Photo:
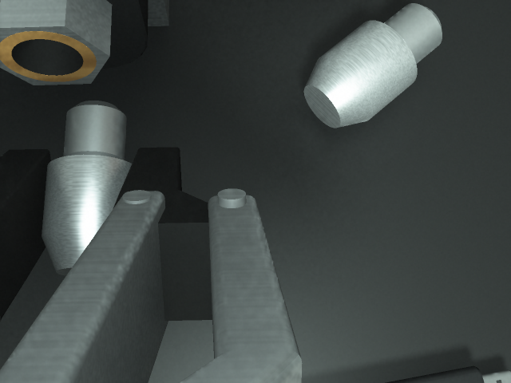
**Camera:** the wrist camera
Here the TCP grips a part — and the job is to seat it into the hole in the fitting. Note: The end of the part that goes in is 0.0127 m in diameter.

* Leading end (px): [97, 109]
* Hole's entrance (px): [47, 58]
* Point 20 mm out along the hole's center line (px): [40, 152]
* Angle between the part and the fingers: 50°
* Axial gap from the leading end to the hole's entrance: 0.0036 m
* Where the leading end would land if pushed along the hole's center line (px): [98, 94]
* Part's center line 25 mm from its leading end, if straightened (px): [92, 219]

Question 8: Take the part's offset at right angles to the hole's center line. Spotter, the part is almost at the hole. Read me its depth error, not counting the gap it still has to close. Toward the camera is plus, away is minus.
-12.9 mm

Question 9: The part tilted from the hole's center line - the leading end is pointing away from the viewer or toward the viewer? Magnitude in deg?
Toward, 3°

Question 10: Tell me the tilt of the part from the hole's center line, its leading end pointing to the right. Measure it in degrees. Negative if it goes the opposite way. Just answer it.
0
